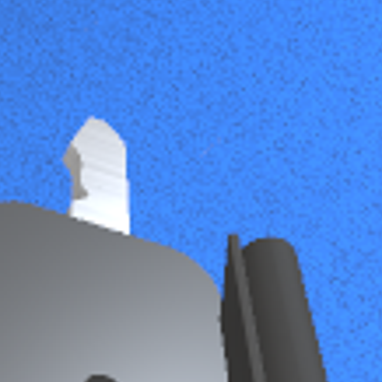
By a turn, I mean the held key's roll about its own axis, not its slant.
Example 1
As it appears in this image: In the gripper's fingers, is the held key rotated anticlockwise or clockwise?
Clockwise

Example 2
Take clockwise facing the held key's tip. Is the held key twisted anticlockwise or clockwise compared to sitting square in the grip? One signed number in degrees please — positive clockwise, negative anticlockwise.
-24

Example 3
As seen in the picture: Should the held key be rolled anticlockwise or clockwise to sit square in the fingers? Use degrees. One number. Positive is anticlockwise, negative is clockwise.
24
